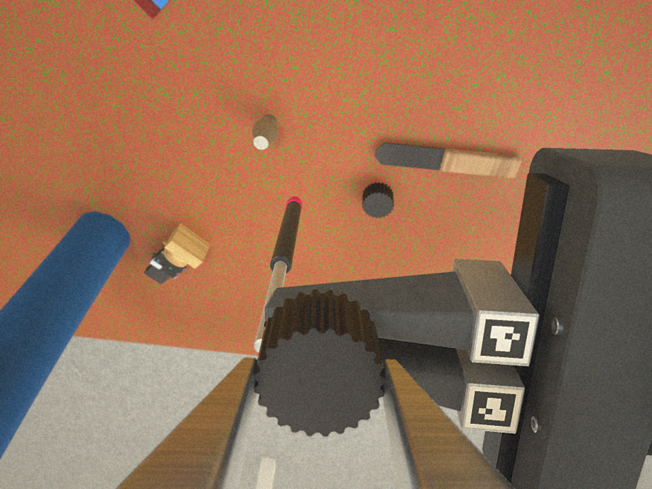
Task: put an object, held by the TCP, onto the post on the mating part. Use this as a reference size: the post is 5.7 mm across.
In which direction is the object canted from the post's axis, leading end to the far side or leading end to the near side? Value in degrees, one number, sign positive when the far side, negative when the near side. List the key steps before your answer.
If it were straight, the object would be seen about 34° from end-on
It's seen about 34° from end-on
Its tail end leans 34 - 34 = 0°
Answer: 0

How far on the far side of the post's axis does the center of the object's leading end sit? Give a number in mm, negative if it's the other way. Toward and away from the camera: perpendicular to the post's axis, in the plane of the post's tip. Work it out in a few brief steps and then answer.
Leading end at (320, 339), post at (262, 347)
Gap along the axis ≈ 9.1 mm
Pushed straight on, it lands at (320, 323)
Its miss has a component of 30.3 px to the near side
Scale that way ≈ 2.67 px/mm
Offset = 30.3 / 2.67 = 11.3 mm
Answer: -11.3

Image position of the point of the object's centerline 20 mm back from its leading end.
(319, 384)

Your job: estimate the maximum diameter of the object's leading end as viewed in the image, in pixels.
105 px

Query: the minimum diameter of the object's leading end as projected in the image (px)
89 px

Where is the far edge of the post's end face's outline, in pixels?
(261, 353)

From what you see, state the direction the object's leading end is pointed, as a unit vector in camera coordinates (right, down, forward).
[0.00, -0.37, 0.93]

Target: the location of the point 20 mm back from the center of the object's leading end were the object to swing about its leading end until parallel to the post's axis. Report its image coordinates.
(319, 384)

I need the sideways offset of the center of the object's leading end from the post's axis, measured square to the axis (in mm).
20.9 mm

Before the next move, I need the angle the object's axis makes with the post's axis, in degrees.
0°
